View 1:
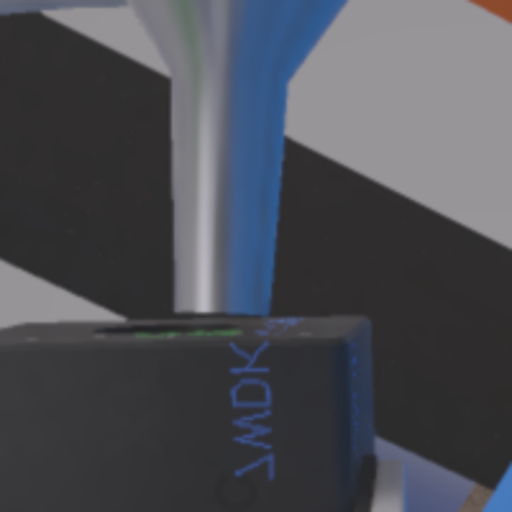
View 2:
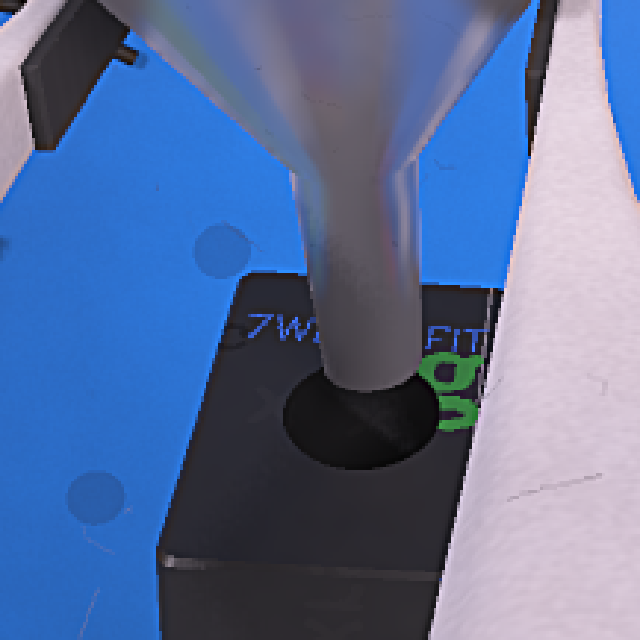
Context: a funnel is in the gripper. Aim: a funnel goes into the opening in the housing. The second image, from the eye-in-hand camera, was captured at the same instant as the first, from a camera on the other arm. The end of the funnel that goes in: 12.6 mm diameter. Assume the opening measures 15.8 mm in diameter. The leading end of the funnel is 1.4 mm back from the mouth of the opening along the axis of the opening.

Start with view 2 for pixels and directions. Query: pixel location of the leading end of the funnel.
(373, 359)
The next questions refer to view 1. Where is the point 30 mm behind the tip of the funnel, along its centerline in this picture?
(231, 35)
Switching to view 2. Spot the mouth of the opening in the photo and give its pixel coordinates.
(363, 412)
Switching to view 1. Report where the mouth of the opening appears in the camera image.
(166, 328)
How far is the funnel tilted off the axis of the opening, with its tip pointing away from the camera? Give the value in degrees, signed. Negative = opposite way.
-5
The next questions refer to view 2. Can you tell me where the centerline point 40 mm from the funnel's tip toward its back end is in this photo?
(340, 21)
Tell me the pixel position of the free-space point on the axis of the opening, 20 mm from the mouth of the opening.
(367, 258)
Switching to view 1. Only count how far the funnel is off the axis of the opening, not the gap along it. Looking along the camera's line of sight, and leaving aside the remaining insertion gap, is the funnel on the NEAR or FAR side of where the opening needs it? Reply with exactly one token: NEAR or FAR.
NEAR
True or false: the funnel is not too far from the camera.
True
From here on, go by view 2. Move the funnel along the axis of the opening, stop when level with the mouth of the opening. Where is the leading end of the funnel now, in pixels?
(372, 370)
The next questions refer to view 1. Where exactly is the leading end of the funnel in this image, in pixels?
(222, 314)
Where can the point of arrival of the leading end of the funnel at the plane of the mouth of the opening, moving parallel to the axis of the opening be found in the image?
(223, 327)
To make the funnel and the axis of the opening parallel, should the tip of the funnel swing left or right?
Right
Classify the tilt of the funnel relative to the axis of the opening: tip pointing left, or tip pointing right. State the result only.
Left
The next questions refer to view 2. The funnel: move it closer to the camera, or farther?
Closer
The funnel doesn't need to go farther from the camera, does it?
No, it doesn't.
